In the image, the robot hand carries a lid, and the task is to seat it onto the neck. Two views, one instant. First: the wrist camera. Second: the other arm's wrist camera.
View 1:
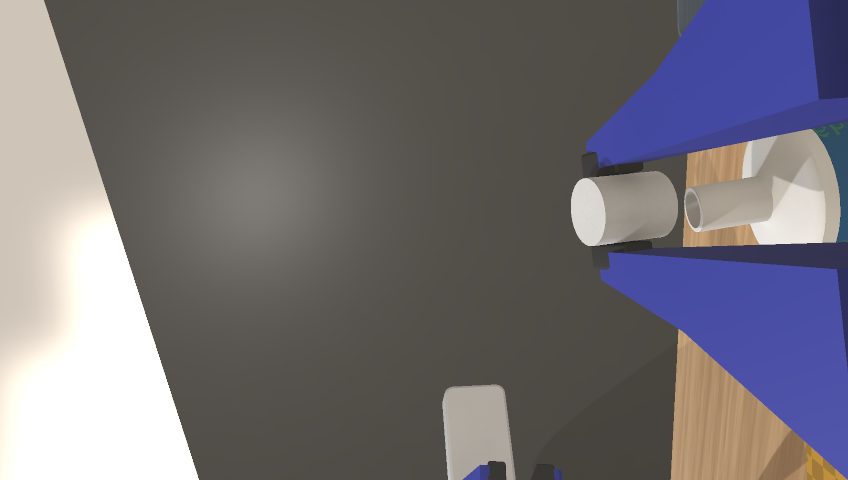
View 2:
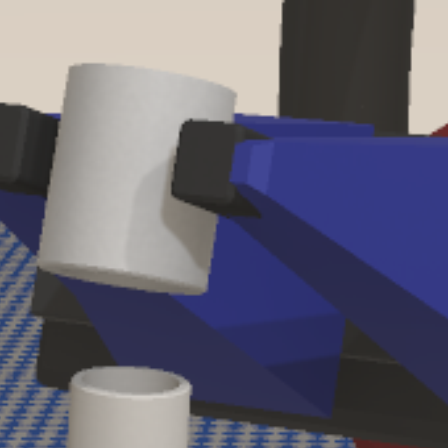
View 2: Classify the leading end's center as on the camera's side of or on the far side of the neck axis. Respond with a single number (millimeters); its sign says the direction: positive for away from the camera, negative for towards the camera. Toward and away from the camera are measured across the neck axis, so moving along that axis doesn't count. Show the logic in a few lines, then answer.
View 2: leading end at (121, 280), neck at (130, 380)
View 1: leading end at (657, 204), neck at (692, 209)
Let g be the gap along the axis, d the offset away from view 2's camera, and s the offset to the right in view 2
s ≈ -1.4 mm
In view 2 it looks 9.0 mm out along the axis: 0.97 g + 0.25 d = 9.0
In view 1 it looks 7.3 mm out along the axis: 0.94 g - 0.3 d - 0.15 s = 7.3
Solving: g = 8.5 mm, d = 3.0 mm
Final answer: +3.0
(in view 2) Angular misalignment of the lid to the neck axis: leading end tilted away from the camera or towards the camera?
Towards
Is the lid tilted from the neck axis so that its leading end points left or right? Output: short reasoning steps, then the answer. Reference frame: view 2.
Leading end at (121, 280)
10 mm back along its center line: (138, 172)
If it were straight, that would be at (126, 172)
The difference has a component of 11.3 px right
At about 10.99 px/mm, that's 11.3 / 10.99 = 1.0 mm
Its rear end leans asin(1.0 / 10) = 6° that way, so its leading end points left
Final answer: Left
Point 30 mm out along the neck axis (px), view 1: (567, 230)
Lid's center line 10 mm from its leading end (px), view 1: (620, 208)
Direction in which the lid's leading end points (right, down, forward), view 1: [0.96, -0.11, 0.24]
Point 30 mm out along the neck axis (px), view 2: (149, 52)
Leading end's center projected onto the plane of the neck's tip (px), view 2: (116, 371)
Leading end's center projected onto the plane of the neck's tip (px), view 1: (694, 198)
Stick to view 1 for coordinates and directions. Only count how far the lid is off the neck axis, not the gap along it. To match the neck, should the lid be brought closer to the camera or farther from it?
Farther
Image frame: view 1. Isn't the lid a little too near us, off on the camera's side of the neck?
Yes
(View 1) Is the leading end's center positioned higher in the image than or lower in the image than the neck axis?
Higher
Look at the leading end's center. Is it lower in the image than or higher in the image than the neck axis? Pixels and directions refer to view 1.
Higher
